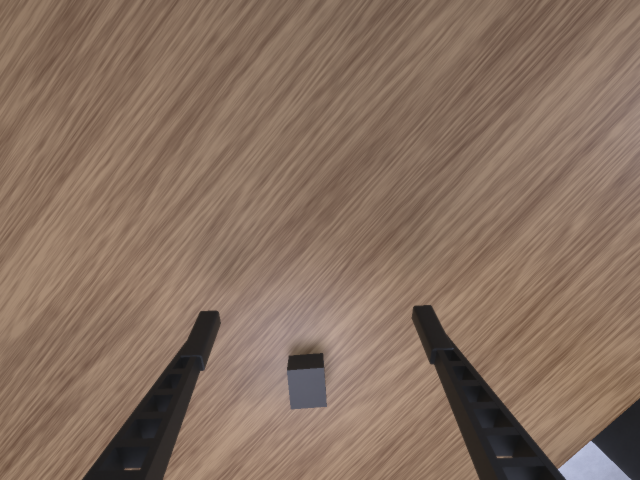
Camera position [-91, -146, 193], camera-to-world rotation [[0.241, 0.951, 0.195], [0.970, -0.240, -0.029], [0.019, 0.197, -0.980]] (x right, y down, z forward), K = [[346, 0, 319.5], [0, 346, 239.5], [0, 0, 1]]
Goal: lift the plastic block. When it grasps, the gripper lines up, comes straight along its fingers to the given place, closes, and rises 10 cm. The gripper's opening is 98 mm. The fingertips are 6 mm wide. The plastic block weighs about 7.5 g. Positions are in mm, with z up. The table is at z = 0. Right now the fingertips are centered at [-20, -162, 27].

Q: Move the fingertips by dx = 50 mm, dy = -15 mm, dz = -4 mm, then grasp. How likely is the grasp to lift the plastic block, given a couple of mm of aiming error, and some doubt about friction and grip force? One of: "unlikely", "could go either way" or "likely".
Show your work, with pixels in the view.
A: Open fingertips: [222, 402] and [400, 397]
Their height above the table: 22 mm
Way in: clear.
Between the pads: nothing. They close 6 mm short of it.
Answer: unlikely

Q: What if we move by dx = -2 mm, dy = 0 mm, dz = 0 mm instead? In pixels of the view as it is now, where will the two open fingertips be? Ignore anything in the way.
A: [219, 314] and [411, 309]
